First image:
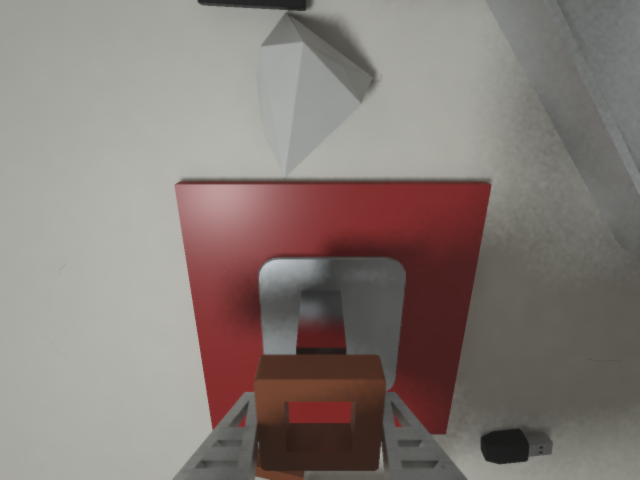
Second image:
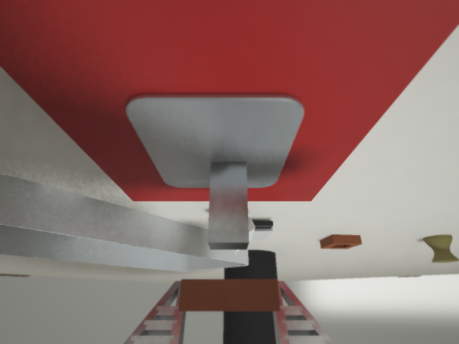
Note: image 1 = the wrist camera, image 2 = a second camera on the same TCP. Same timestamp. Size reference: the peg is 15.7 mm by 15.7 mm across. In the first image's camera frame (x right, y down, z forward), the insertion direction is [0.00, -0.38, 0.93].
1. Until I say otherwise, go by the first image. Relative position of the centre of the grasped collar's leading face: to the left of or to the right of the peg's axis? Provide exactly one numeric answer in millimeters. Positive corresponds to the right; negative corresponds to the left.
-0.4
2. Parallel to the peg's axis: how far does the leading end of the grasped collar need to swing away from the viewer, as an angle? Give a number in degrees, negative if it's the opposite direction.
0
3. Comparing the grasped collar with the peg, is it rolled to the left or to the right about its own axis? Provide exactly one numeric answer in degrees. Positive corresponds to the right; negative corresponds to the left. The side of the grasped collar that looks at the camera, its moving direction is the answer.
0
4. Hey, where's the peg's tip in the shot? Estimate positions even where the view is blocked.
(321, 367)
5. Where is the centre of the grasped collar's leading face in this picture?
(320, 399)
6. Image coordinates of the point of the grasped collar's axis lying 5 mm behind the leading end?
(319, 414)
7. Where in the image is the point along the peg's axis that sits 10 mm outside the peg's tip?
(321, 391)
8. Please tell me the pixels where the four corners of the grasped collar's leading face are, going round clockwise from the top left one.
(259, 353), (380, 353), (373, 440), (266, 440)
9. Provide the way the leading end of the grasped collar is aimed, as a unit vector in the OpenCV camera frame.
[0.00, -0.37, 0.93]
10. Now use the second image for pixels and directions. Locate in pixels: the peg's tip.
(228, 246)
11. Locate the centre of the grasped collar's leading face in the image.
(229, 281)
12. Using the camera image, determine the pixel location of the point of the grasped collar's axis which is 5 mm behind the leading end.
(229, 296)
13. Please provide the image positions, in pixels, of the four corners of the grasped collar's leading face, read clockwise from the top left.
(180, 279), (278, 279), (266, 283), (192, 283)
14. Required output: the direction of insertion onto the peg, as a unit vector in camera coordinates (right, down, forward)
[0.00, -0.90, 0.44]
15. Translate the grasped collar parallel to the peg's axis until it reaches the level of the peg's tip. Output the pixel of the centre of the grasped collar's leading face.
(229, 246)
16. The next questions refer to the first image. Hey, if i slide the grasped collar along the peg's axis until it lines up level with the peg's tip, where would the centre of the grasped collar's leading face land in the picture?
(320, 366)
